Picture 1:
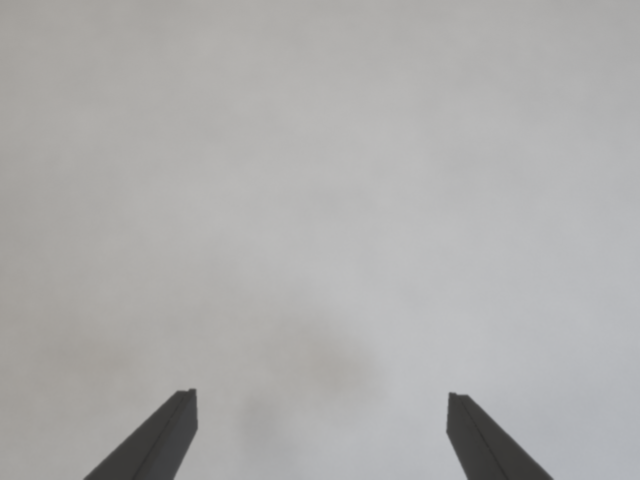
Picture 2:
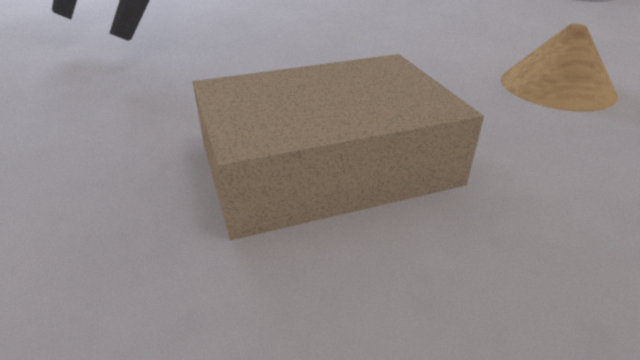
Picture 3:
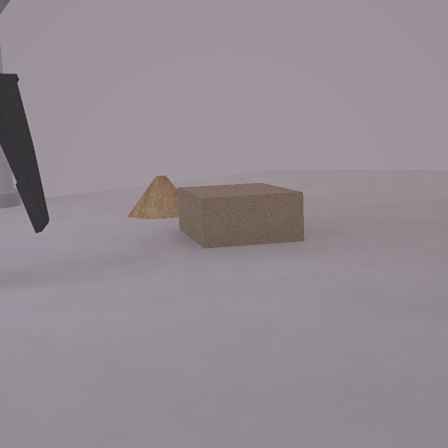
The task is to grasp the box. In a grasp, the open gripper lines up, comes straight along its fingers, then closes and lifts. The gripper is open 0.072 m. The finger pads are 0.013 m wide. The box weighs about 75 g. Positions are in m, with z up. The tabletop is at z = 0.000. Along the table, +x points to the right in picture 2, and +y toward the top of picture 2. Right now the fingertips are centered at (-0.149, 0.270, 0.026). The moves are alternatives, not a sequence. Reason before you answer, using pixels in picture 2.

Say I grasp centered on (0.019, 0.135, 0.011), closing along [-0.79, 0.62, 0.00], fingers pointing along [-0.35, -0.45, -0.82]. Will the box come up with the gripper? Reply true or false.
Open fingertips: (278, 125) and (401, 176)
Their height above the table: 0.011 m
Way in: a finger hits the box at (436, 105).
Answer: false

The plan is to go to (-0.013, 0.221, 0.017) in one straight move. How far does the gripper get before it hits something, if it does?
Path of the gripper's tip: (88, 26) to (280, 67)
Height above the table: 0.026 m to 0.017 m
Nothing is in the way.
Answer: All the way

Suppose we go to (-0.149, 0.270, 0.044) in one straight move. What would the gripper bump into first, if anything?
Path of the gripper's tip: (88, 26) to (81, 0)
Height above the table: 0.026 m to 0.044 m
Nothing is in the way.
Answer: Nothing
